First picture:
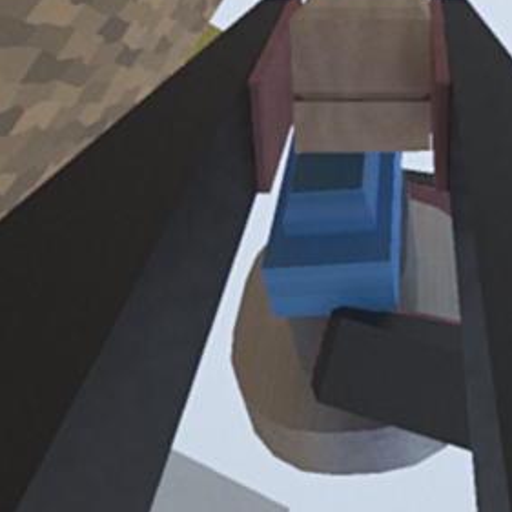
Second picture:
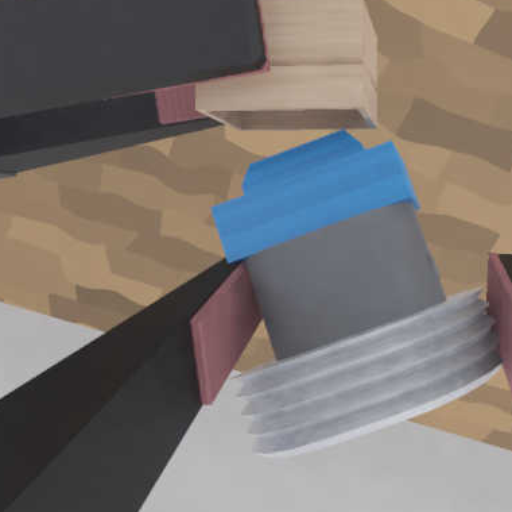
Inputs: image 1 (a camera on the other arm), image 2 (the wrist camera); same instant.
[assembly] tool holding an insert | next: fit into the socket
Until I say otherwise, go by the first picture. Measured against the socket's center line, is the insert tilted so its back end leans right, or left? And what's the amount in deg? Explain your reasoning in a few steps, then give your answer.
Tip at (332, 146)
30 mm back along its center line: (352, 254)
If it were straight, that would be at (335, 290)
The difference has a component of 16.8 px right
At about 4.94 px/mm, that's 16.8 / 4.94 = 3.4 mm
Its back end leans asin(3.4 / 30) = 7° that way, so its tip points left
Final answer: 7° right

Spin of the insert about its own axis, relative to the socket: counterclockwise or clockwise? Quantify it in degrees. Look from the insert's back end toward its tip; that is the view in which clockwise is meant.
1° counterclockwise

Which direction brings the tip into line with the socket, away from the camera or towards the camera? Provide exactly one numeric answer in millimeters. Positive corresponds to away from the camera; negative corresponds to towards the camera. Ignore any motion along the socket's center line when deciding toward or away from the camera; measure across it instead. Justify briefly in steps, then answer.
The first picture: tip at (332, 146), socket at (368, 115)
The second picture: tip at (304, 153), socket at (294, 120)
Let g be the gap along the axis, d the offset away from the first picture's camera, and s the offset to the right in the first picture
s ≈ -6.9 mm
In the first picture it looks 5.6 mm out along the axis: 0.94 g - 0.34 d - 0.01 s = 5.6
In the second picture it looks 2.4 mm across the axis (right is positive): 0.98 d - 0.19 s = 2.4
Solving: g = 6.3 mm, d = 1.1 mm
Final answer: -1.1

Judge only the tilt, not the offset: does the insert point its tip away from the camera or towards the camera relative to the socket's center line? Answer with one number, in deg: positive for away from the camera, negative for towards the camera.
-19

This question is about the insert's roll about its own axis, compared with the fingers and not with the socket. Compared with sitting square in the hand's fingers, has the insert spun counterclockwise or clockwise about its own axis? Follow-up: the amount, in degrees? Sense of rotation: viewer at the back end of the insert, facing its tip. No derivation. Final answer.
7° counterclockwise

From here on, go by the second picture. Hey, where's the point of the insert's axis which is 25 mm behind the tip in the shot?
(338, 252)

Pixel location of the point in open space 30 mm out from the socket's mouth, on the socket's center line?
(295, 254)

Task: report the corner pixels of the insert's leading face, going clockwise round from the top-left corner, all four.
(249, 164), (343, 129), (355, 143), (270, 174)

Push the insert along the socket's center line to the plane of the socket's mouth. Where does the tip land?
(304, 126)

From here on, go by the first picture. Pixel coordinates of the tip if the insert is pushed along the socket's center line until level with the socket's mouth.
(331, 115)

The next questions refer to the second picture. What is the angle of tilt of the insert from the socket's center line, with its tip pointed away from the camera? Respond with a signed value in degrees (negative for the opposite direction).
10
